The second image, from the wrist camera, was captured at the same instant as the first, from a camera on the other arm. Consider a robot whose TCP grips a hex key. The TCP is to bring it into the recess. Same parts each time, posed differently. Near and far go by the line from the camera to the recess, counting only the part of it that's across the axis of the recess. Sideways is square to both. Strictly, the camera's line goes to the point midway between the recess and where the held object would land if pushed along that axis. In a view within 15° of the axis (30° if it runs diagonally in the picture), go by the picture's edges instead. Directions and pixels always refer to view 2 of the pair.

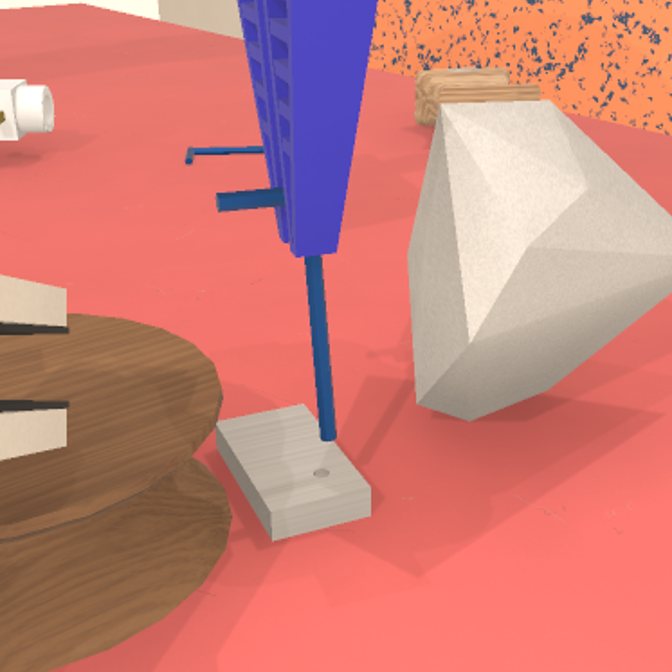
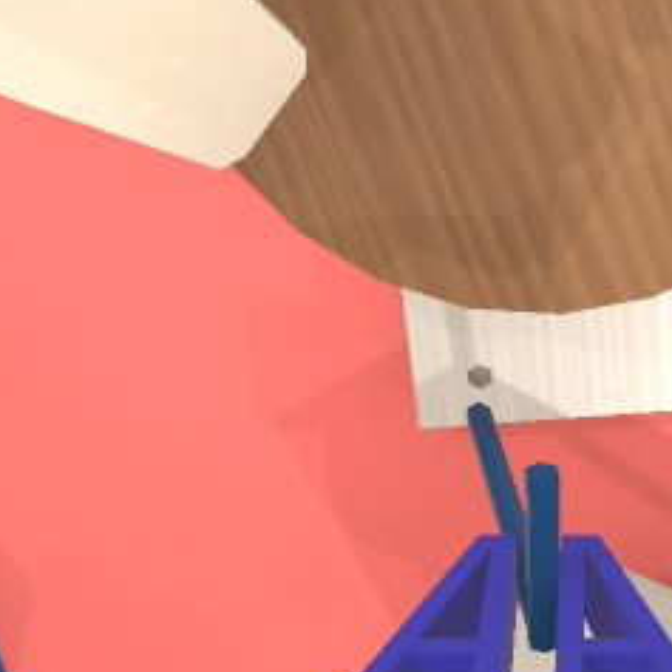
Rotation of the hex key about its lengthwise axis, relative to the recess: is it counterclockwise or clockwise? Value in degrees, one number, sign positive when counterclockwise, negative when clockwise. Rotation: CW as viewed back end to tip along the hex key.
-4.6
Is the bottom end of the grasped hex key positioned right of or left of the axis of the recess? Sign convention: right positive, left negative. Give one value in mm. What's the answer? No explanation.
0.6
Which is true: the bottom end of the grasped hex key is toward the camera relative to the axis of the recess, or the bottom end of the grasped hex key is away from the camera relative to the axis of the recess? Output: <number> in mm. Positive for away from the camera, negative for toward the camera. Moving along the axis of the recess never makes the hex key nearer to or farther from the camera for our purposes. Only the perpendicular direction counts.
1.7

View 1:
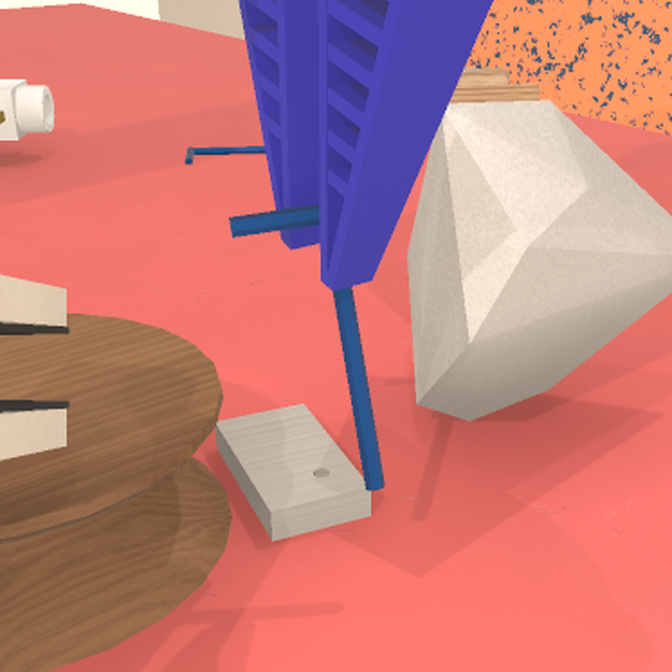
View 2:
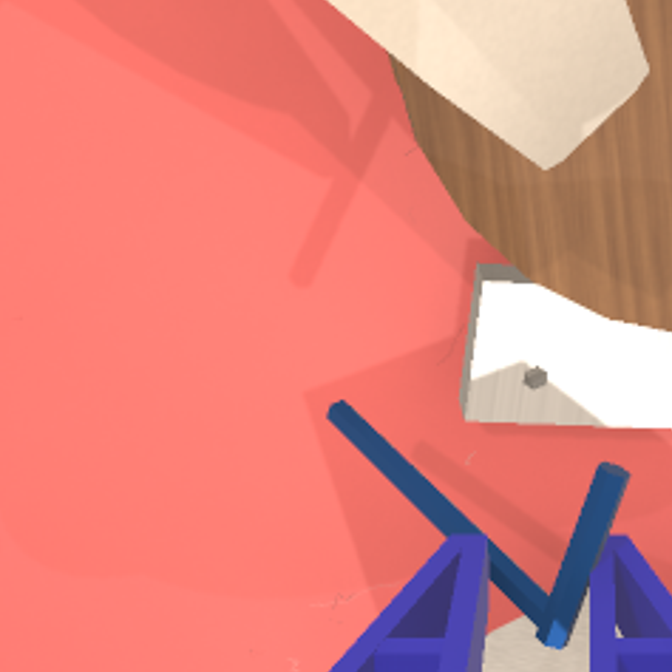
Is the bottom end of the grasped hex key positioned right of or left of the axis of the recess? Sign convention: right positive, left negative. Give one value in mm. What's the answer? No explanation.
-25.9
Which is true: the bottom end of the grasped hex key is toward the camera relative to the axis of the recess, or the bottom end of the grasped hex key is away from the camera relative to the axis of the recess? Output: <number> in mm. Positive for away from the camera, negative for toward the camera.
-9.0
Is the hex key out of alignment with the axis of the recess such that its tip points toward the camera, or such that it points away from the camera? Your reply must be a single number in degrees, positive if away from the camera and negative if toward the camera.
-8.2

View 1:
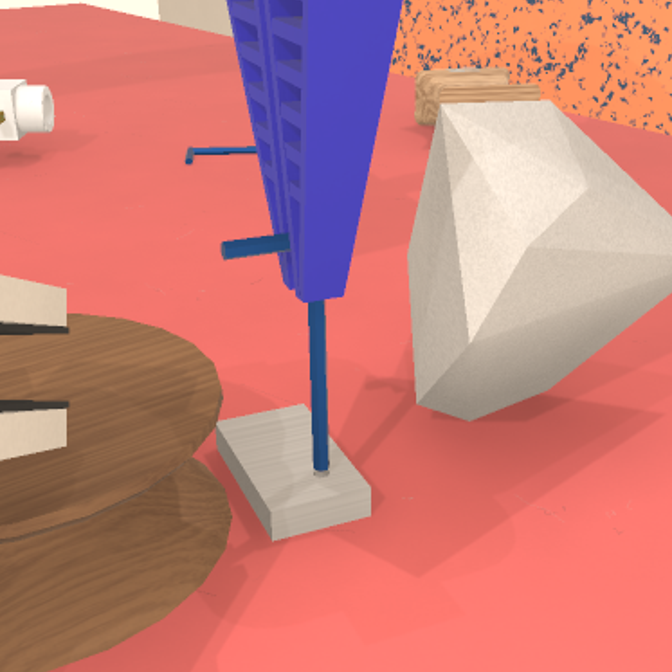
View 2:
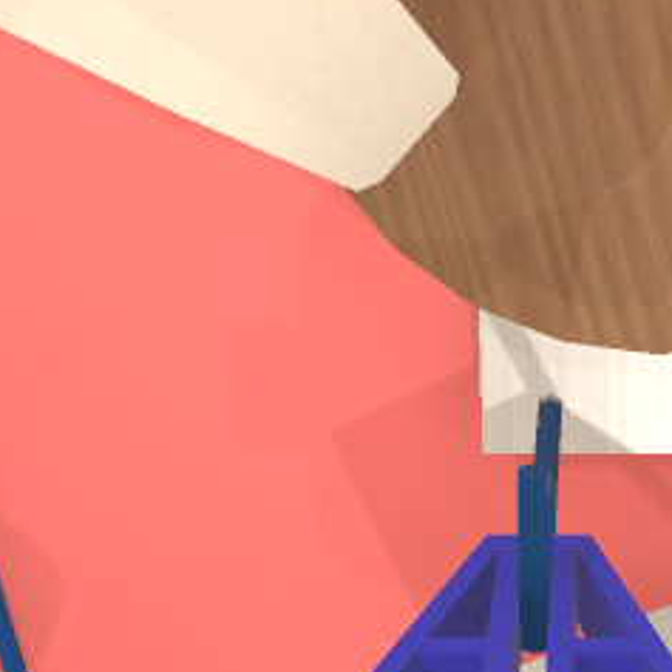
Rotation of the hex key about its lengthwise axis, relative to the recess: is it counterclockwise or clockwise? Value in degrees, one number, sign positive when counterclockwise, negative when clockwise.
0.0
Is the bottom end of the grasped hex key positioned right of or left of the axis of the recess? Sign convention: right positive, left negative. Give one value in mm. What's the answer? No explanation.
0.0
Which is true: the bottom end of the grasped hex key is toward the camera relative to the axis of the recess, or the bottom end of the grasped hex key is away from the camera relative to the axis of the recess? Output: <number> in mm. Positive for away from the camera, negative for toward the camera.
0.0
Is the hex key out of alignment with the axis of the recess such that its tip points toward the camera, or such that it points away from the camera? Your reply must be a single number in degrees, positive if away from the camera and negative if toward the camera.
0.0

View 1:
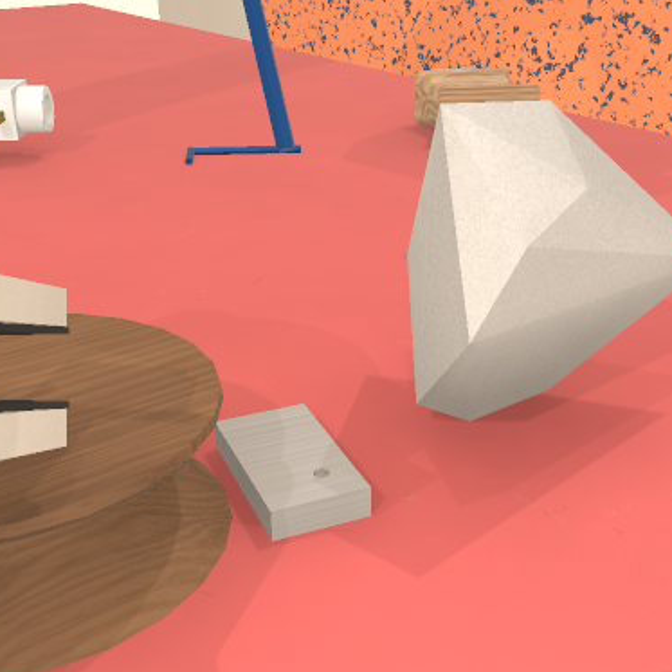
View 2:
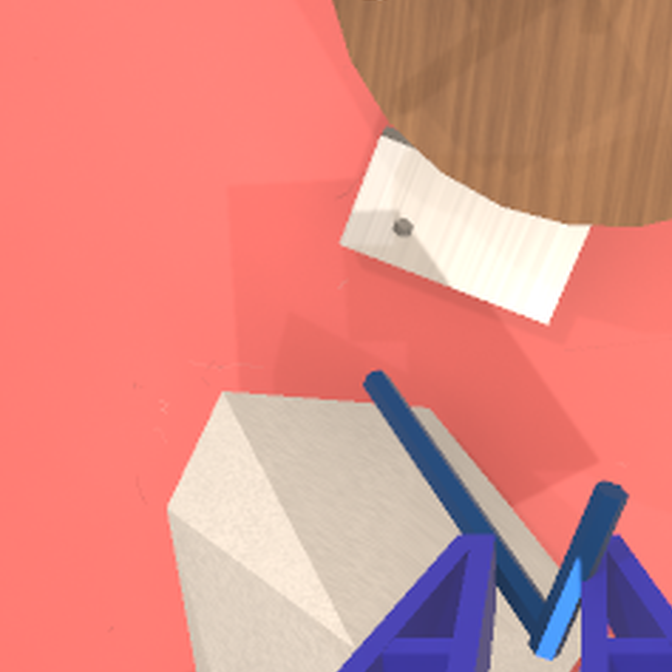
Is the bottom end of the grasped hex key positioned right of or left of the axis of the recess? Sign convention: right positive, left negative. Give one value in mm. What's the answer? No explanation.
4.0
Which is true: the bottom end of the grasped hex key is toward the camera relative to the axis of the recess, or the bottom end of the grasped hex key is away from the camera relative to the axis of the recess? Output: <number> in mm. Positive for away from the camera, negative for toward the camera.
-3.3

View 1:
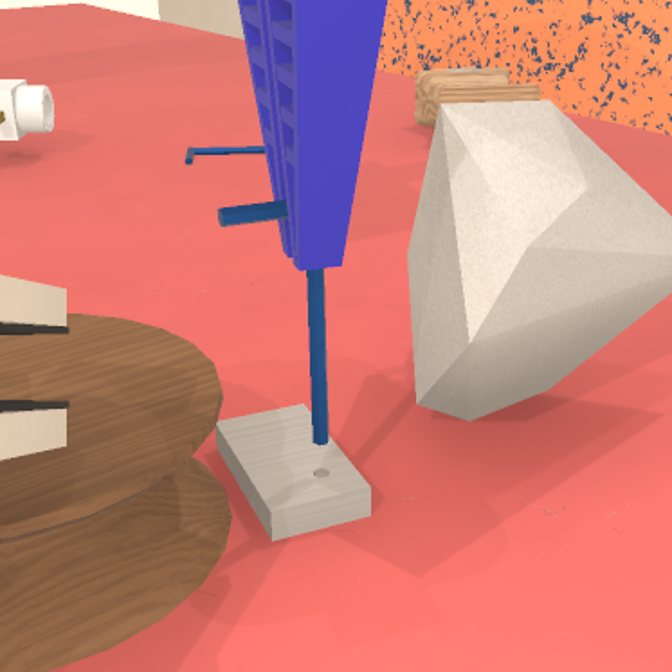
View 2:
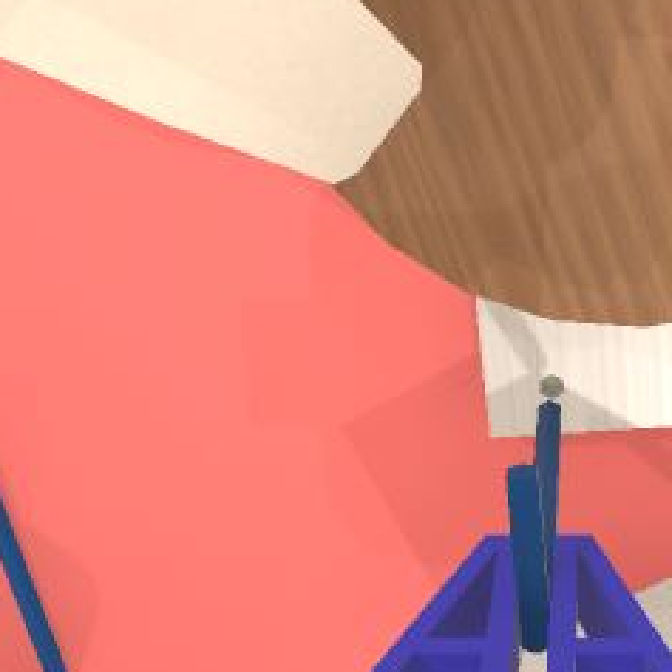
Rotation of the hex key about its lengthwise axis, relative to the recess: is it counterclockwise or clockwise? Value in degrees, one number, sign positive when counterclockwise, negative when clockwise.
0.0
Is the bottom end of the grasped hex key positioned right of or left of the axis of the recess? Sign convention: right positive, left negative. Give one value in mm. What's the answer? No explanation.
0.0
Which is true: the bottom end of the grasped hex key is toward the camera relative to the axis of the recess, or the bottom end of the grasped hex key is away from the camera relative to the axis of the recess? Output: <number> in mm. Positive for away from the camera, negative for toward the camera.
0.1
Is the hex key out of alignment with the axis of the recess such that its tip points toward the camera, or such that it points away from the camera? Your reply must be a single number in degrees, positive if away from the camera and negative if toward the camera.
0.2
